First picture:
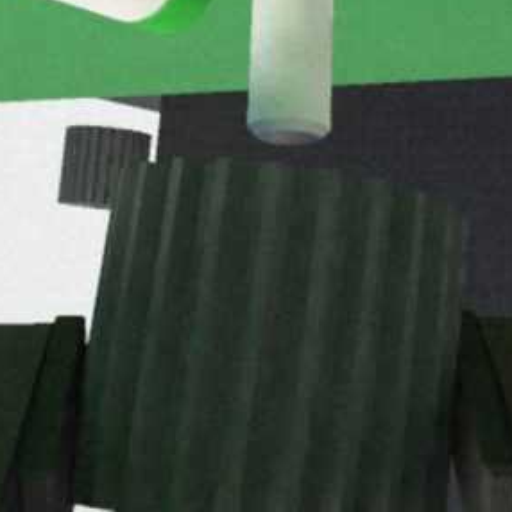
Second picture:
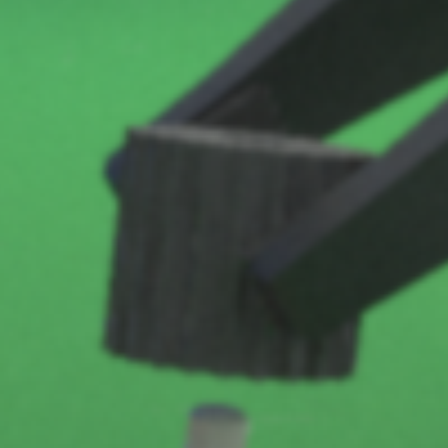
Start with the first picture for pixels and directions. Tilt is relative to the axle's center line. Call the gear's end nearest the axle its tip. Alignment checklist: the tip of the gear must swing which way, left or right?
left
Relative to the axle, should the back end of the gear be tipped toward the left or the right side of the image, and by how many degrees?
Toward the right side, 5 degrees
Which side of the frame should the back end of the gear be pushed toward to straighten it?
Right
